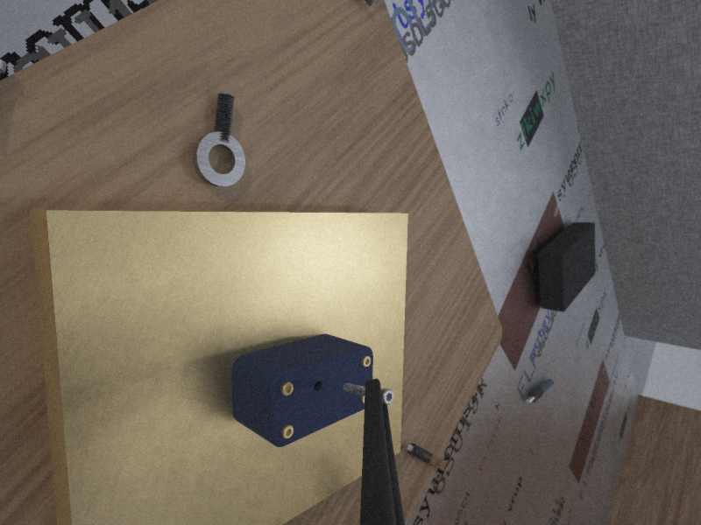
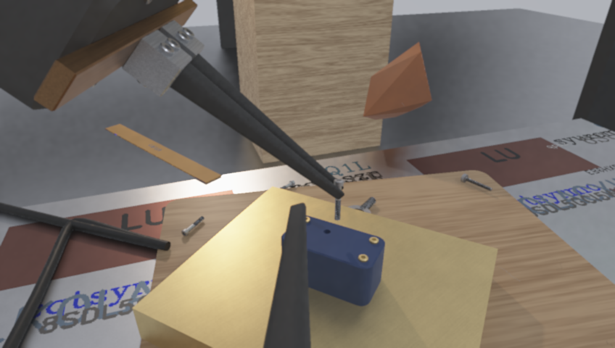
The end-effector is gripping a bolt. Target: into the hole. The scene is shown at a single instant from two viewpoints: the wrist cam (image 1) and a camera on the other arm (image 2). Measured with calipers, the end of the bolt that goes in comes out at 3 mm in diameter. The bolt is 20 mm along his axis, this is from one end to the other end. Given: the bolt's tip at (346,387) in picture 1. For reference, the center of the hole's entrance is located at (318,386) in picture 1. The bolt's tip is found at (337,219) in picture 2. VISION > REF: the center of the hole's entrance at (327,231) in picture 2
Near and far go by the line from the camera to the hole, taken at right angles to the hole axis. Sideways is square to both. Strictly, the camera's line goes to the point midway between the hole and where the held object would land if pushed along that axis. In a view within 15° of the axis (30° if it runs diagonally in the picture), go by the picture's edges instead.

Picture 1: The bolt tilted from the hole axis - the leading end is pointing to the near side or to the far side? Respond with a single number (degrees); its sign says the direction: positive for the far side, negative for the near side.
+9

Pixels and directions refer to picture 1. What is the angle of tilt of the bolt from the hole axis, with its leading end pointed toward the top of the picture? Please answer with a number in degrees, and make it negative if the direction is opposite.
-6

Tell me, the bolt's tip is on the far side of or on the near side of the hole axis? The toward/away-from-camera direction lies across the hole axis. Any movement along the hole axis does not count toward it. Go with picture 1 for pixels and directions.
Far side

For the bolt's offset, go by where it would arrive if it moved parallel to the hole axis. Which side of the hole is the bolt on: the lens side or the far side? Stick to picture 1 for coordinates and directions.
the far side

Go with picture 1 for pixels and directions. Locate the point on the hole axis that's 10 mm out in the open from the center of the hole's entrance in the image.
(338,394)

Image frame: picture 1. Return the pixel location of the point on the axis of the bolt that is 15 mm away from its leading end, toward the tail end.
(376,394)

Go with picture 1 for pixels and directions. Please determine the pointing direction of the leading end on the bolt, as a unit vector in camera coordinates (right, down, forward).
[-0.65, 0.06, 0.76]

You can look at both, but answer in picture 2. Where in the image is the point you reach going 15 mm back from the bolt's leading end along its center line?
(338,190)

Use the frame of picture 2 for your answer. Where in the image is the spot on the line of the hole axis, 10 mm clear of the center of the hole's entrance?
(327,215)

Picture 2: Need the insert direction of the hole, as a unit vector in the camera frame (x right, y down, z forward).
[0.00, 0.87, 0.49]

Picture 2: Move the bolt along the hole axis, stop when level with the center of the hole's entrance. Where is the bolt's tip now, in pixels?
(336,233)

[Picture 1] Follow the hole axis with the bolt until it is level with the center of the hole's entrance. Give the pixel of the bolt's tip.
(328,380)

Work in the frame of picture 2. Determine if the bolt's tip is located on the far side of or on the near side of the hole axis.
Near side

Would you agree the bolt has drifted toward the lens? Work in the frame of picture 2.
Yes
